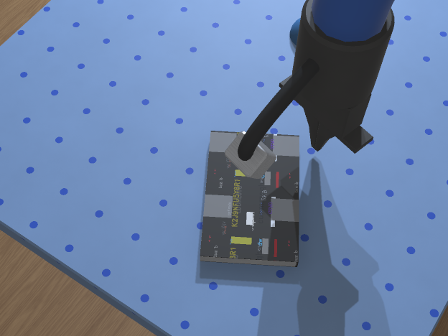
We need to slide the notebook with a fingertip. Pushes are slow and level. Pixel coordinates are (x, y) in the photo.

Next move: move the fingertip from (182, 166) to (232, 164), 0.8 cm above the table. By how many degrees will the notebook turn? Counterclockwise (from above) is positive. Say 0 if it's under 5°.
-15

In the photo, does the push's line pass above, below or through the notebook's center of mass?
Above it

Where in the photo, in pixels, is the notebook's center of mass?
(251, 195)

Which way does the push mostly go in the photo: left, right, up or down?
right
